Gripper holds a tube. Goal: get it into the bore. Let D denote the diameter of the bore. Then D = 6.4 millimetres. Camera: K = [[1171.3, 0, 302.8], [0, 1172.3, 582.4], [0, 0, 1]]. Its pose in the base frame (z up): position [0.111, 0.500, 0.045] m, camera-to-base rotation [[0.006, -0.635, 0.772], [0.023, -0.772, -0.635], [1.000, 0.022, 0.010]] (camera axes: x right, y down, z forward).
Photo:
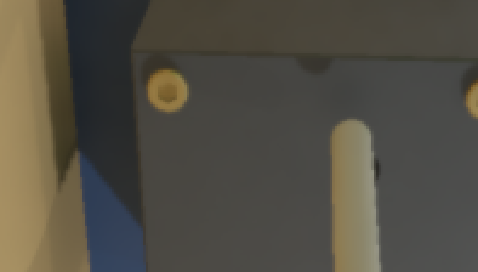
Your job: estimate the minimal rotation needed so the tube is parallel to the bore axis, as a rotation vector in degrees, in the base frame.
[0, 0, -11]
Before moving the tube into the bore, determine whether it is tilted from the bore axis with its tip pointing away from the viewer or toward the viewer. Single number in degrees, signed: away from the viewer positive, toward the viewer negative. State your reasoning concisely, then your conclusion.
Tip at (351, 138)
30 mm back along its center line: (356, 256)
If it were straight, that would be at (356, 216)
The difference has a component of 41.7 px away from the viewer
At about 7.15 px/mm, that's 41.7 / 7.15 = 5.8 mm
Its rear end leans asin(5.8 / 30) = 11° that way, so its tip points toward the viewer
=> -11
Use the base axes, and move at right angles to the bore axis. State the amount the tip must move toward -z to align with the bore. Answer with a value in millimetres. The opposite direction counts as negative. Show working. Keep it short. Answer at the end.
Move to the right ≈ 1.0 mm, along [0.00, 0.13, 0.99]
Move away from the viewer ≈ 8.0 mm, along [0.00, -0.99, 0.13]
z: 1.0 × 0.99 + 8.0 × 0.13 = 2.0 mm
=> -2.0
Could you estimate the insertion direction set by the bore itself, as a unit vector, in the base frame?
[1.00, 0.00, 0.00]
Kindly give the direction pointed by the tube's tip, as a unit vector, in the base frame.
[0.98, 0.20, -0.01]
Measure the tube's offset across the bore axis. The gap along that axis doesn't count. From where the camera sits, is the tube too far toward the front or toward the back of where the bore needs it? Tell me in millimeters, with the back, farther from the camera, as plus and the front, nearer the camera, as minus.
-8.0 mm
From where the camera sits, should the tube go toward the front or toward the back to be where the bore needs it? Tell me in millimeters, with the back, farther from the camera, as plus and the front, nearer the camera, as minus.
+8.0 mm
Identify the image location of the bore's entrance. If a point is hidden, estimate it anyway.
(360, 170)
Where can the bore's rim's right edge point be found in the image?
(379, 168)
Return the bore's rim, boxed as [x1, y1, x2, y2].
[340, 150, 379, 189]
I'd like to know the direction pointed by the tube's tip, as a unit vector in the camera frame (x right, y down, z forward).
[0.00, -0.77, 0.63]
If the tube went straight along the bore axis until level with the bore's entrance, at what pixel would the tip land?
(349, 120)
